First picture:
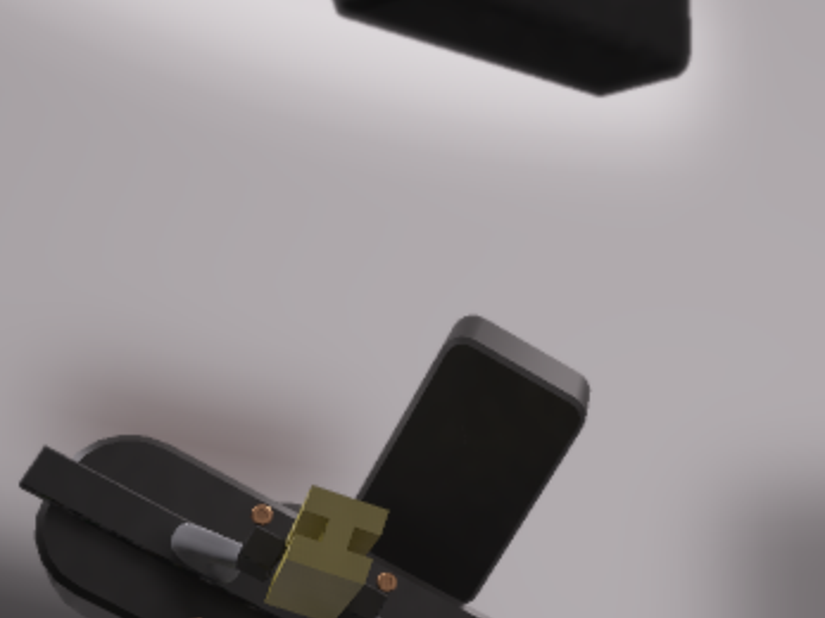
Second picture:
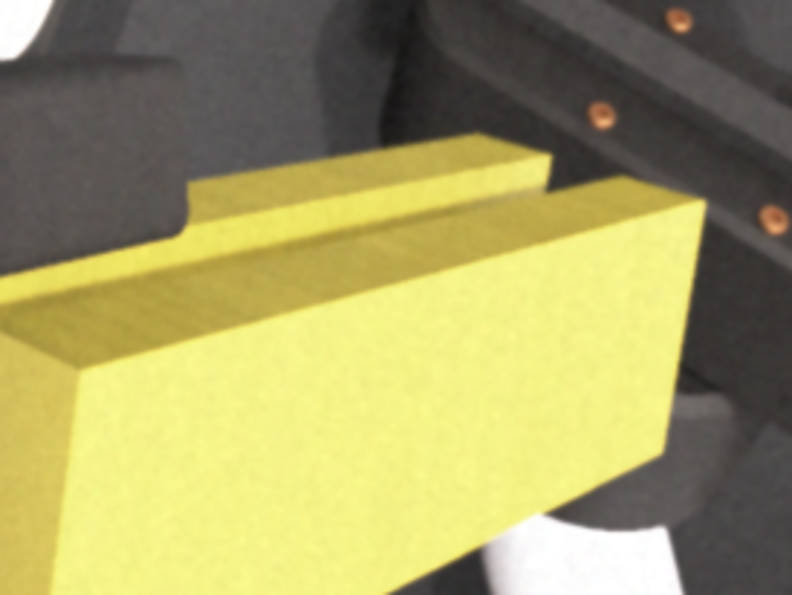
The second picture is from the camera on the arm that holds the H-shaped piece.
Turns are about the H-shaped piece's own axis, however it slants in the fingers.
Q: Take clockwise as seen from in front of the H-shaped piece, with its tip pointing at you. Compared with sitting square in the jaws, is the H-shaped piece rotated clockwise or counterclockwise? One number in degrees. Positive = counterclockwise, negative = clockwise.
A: +10.2
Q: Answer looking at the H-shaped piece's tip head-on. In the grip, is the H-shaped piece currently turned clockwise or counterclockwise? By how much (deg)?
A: Counterclockwise, 10.2°
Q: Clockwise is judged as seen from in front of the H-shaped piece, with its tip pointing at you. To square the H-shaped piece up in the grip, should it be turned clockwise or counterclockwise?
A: Clockwise
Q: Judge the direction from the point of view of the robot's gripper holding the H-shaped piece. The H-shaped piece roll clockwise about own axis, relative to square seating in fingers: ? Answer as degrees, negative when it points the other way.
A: +10.2
